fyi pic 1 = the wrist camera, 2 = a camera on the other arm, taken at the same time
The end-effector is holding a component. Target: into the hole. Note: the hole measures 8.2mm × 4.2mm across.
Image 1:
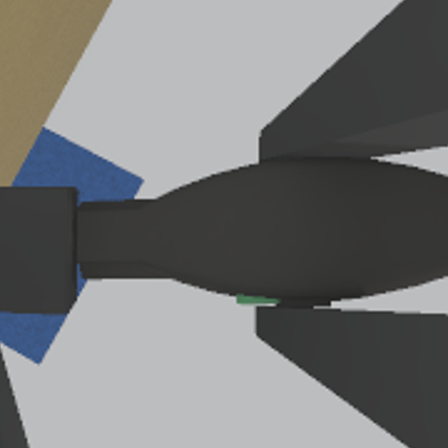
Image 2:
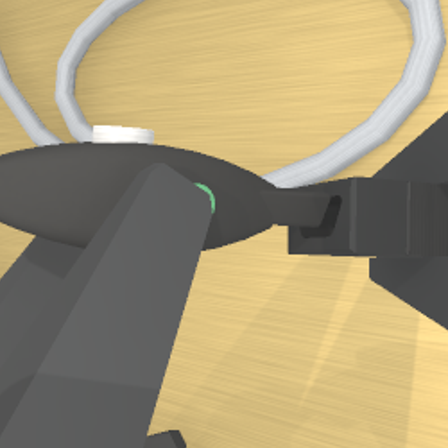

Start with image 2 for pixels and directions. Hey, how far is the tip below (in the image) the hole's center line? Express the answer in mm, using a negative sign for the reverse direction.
-1.0
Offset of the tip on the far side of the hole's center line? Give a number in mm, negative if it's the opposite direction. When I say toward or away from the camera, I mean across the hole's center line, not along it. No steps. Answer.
+1.0
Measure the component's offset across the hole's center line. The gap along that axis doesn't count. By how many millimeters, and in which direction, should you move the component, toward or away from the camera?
1.0 mm toward the camera
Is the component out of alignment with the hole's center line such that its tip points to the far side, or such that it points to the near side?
near side
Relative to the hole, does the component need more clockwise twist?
No.
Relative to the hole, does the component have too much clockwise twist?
Yes.
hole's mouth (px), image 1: (74, 248)
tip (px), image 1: (79, 238)
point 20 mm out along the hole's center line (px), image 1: (301, 254)
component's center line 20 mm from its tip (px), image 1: (303, 232)
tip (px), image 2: (309, 208)
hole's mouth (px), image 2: (316, 217)
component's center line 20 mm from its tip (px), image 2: (133, 196)
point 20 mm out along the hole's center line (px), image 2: (143, 206)
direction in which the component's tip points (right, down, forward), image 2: [0.95, 0.04, 0.32]
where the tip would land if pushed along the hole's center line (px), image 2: (312, 208)
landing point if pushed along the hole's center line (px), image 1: (76, 238)
